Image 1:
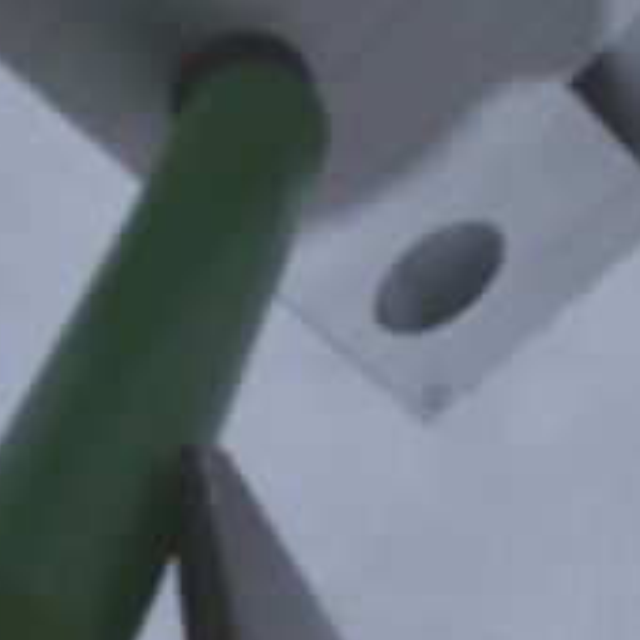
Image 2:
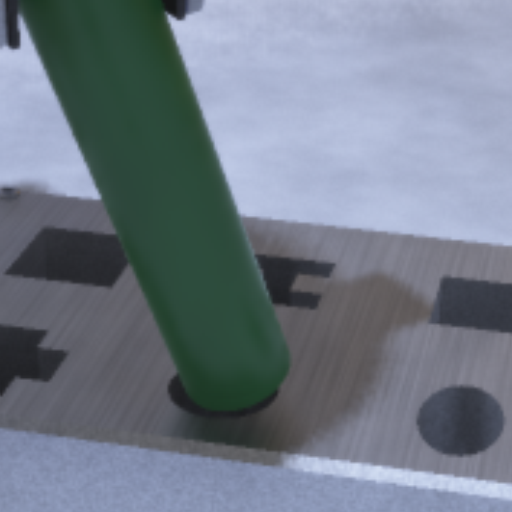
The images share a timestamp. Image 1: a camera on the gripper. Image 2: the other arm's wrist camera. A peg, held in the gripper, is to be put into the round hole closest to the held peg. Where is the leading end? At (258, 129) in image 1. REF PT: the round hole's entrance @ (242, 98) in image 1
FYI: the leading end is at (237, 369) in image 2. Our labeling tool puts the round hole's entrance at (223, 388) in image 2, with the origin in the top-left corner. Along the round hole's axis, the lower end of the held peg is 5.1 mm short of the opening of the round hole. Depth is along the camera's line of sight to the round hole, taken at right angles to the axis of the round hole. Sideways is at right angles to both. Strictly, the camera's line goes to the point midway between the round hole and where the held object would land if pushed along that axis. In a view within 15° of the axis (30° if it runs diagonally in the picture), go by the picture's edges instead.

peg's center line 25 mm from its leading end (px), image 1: (217, 218)
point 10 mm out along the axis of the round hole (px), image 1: (252, 128)
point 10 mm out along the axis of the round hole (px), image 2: (223, 343)
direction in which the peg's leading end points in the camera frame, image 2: [0.24, 0.71, 0.66]
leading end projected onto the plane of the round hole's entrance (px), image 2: (237, 391)
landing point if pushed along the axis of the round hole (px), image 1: (253, 114)
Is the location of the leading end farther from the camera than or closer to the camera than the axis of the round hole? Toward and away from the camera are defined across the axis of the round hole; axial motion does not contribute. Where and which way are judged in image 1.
farther
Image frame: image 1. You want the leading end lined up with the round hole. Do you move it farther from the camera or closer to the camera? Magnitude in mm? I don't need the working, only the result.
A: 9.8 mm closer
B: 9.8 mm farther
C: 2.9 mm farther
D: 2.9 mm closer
D
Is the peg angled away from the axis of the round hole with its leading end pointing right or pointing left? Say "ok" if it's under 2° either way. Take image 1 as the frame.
right
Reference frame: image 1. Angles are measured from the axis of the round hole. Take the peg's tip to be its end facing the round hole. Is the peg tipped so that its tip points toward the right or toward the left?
Its tip points toward the right.
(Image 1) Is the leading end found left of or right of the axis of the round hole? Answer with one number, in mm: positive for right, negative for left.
0.7
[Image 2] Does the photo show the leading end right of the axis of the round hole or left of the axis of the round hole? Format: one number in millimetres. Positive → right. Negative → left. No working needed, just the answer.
2.7
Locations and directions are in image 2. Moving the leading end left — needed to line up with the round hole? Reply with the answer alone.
yes
